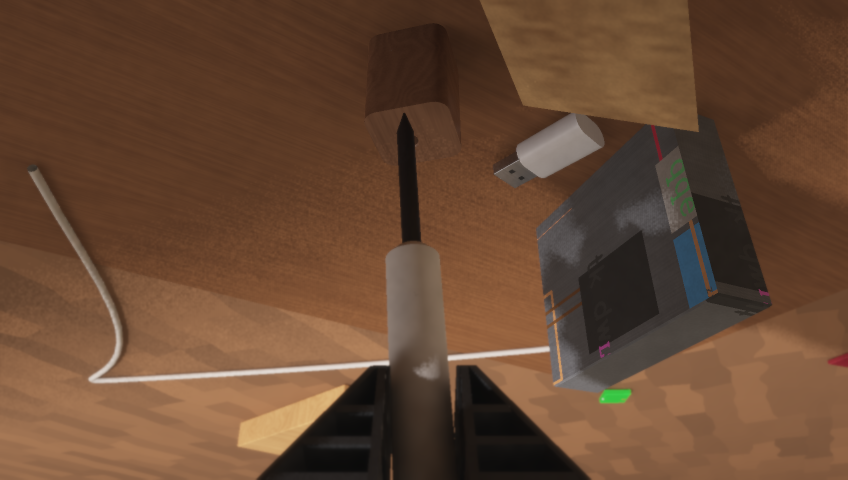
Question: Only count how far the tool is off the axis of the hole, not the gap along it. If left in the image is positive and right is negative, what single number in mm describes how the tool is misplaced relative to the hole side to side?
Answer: +1.5 mm
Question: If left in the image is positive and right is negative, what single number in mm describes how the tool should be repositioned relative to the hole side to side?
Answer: -1.5 mm
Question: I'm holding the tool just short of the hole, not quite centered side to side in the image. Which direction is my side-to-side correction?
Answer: Rightward.
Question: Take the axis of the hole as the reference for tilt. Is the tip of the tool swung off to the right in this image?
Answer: No.
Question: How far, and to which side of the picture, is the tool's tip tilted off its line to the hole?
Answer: 3° to the left
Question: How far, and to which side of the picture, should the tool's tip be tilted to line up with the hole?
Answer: 3° to the right
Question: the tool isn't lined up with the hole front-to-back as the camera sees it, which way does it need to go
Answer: back, away from the camera
